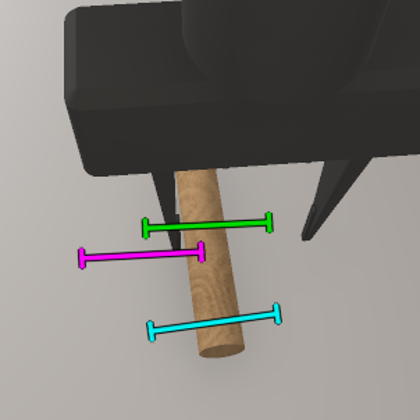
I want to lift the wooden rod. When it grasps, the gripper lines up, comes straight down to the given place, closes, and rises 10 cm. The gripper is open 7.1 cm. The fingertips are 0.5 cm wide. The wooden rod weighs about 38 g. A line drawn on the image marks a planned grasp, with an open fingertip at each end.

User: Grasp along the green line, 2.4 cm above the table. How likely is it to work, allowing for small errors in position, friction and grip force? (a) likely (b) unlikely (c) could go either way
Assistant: b
